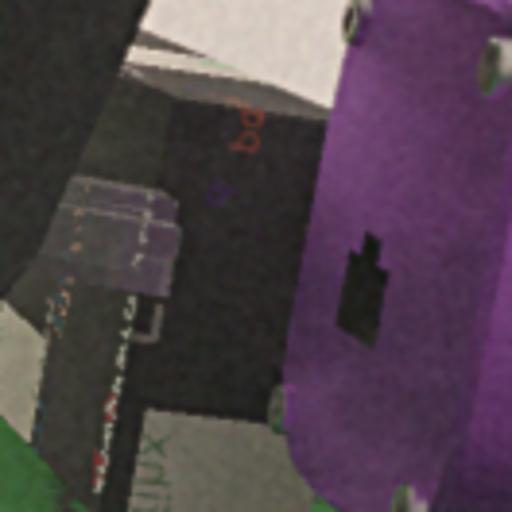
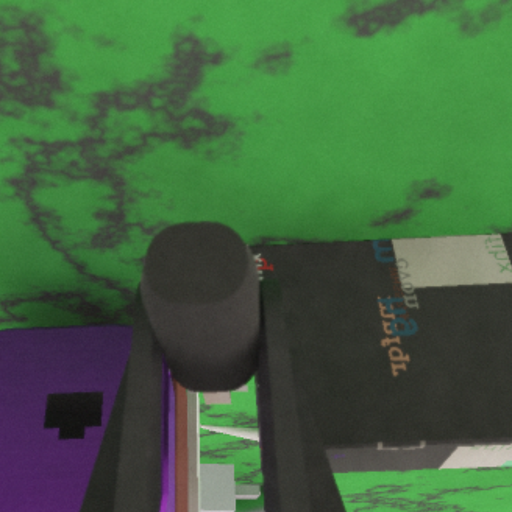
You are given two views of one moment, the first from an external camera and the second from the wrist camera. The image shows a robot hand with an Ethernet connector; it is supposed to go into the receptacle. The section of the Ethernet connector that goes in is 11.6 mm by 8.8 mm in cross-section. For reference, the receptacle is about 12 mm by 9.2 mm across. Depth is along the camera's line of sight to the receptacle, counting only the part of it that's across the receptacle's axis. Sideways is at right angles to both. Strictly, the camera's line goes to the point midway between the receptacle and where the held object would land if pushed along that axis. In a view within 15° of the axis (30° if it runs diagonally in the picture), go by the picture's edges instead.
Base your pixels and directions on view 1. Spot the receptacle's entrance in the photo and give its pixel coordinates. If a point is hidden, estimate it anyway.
(361, 299)
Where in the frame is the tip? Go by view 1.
(160, 252)
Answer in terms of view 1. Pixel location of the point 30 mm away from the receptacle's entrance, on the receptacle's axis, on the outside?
(25, 252)
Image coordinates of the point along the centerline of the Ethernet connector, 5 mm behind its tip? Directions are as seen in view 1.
(110, 243)
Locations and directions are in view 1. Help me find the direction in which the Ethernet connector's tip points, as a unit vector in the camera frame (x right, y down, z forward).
[0.96, 0.16, 0.25]
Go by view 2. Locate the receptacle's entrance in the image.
(73, 409)
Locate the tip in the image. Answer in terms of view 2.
(217, 375)
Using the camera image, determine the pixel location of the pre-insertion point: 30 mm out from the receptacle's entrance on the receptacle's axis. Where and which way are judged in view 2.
(41, 359)
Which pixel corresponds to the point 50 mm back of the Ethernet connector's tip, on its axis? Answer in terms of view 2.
(198, 274)
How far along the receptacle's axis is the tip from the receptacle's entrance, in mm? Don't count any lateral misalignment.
10.4 mm
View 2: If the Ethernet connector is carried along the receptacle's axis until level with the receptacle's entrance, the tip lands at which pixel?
(219, 391)
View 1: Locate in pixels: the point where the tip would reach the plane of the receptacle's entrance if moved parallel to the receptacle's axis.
(264, 267)
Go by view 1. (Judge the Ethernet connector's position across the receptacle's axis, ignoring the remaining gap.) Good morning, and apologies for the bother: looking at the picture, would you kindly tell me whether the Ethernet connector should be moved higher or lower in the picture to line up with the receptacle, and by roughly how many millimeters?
Lower, by 1.7 mm
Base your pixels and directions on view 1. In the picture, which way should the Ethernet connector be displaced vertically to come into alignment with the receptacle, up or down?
Down
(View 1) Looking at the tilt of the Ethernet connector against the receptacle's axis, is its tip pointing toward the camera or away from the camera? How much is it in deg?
away, 2 deg
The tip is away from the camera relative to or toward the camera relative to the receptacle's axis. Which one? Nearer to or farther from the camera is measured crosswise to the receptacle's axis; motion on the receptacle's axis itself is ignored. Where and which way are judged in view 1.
away
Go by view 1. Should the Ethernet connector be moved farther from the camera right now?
No
